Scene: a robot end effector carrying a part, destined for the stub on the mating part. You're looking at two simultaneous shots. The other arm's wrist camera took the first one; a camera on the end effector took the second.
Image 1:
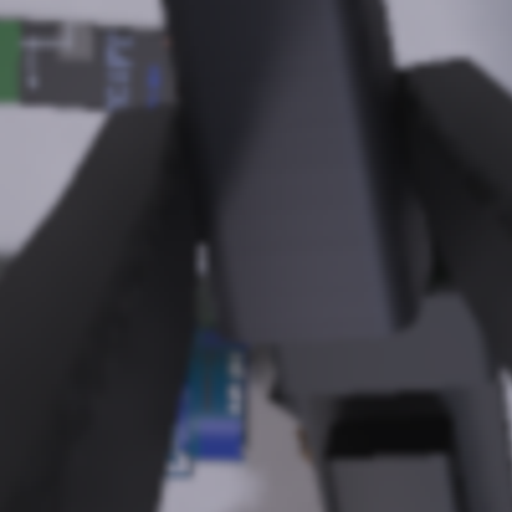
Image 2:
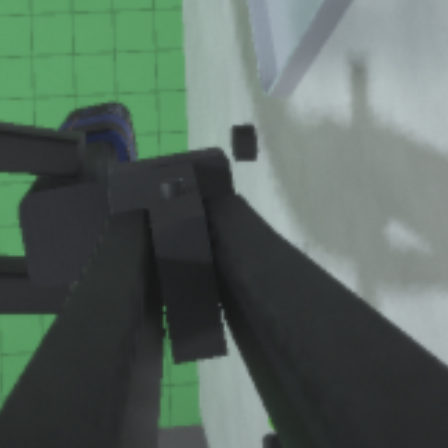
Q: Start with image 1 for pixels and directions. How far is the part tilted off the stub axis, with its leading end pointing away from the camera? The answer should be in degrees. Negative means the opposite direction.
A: 0
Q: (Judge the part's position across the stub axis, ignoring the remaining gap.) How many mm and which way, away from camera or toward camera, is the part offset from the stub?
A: 23.6 mm away from the camera.
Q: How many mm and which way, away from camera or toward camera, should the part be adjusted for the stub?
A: 23.6 mm toward the camera.
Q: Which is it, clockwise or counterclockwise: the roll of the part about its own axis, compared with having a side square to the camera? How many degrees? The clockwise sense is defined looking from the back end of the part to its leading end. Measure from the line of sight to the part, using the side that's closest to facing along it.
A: counterclockwise, 10°
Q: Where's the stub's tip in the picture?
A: (326, 291)
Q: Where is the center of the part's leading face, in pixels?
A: (379, 249)
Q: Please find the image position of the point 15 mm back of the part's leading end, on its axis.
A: (400, 372)
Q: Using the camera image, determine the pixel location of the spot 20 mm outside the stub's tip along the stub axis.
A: (359, 482)
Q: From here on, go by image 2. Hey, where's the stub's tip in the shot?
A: (68, 234)
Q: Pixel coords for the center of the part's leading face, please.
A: (175, 213)
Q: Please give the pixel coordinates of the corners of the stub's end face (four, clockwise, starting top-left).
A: (14, 196), (105, 178), (122, 272), (31, 290)
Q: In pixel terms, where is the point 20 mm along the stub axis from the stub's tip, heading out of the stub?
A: (58, 262)
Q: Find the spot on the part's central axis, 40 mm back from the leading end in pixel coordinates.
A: (186, 274)
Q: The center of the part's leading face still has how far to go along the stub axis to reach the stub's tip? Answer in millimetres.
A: 6.2 mm
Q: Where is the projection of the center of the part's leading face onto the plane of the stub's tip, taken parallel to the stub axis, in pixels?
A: (173, 206)
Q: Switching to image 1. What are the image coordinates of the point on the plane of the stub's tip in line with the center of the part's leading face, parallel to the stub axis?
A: (370, 198)
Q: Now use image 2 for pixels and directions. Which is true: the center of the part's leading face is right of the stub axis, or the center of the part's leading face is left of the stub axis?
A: right
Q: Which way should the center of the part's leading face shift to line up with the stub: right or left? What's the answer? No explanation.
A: left
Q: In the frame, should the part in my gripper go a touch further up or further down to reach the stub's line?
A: down
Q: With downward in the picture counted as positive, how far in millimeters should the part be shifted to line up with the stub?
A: +6.0 mm
